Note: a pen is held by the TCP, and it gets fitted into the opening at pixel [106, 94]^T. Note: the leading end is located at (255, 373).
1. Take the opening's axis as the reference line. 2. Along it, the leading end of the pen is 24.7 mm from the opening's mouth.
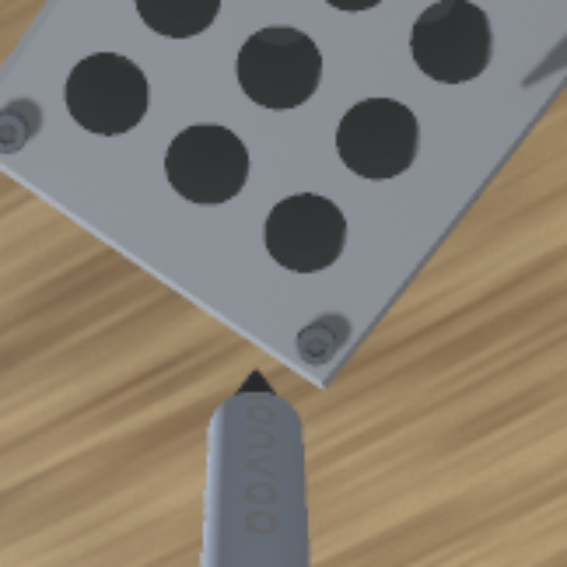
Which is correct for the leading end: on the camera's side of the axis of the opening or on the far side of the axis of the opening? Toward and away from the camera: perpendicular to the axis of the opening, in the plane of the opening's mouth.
far side

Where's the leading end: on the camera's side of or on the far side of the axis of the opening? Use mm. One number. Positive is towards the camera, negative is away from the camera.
-22.9

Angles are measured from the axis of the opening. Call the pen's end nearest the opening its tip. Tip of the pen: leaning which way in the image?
Left

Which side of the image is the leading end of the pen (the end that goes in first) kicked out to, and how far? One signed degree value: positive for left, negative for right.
2°

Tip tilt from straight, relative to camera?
4° toward the camera.

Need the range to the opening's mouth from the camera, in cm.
19.4 cm

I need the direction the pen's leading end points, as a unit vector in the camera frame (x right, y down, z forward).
[0.00, -0.30, 0.95]

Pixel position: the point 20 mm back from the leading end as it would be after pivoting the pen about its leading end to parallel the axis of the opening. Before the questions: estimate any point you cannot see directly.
(252, 449)

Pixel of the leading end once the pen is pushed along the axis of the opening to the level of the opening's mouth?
(258, 298)
